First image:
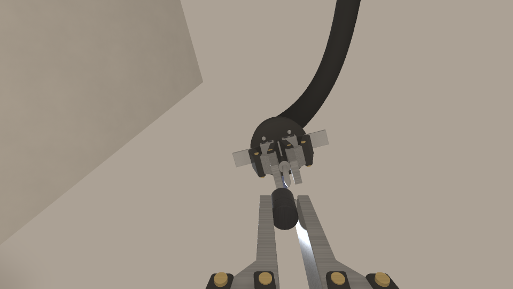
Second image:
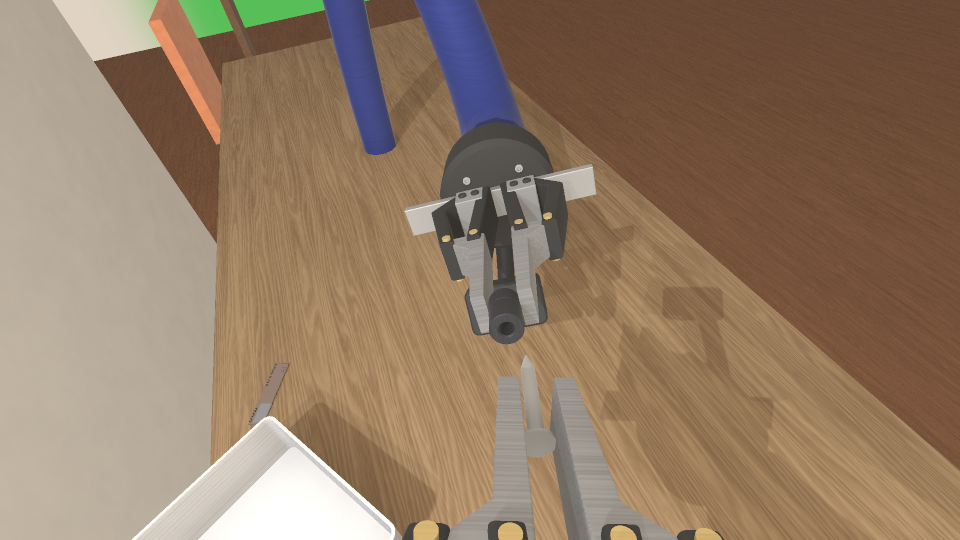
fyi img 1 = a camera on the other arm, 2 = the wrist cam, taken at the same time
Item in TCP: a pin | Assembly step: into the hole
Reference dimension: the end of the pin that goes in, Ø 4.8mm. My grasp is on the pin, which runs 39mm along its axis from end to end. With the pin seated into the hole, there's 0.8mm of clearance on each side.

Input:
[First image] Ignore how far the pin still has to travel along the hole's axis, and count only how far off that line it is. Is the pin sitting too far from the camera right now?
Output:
Yes

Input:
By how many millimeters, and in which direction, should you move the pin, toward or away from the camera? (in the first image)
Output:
4 mm toward the camera

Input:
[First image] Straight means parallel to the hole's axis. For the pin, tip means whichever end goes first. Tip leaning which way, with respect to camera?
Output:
Away from the camera.

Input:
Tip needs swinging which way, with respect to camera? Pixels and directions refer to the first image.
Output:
Toward the camera.
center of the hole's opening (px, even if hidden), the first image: [282, 198]
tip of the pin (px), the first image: [288, 187]
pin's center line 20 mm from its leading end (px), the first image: [286, 175]
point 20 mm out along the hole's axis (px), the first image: [280, 185]
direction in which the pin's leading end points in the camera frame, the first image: [-0.03, 0.30, -0.95]
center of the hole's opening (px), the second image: [506, 329]
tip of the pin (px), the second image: [525, 355]
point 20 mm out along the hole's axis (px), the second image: [509, 358]
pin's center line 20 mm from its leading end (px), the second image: [531, 396]
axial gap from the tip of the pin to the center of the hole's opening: 25 mm
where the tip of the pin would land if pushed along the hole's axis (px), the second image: [520, 319]
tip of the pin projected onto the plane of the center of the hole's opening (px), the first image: [292, 203]

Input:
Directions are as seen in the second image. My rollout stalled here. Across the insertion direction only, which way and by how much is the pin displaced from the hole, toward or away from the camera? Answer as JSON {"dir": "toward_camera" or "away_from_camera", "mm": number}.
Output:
{"dir": "toward_camera", "mm": 4}

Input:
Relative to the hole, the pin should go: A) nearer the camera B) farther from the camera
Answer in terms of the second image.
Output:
B

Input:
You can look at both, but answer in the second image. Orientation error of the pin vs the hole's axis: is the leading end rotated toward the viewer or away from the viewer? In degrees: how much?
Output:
4° toward

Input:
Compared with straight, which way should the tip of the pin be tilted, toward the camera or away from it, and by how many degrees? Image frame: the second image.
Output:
Away from the camera, 4°

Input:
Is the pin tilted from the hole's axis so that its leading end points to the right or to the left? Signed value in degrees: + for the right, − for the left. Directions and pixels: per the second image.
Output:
0
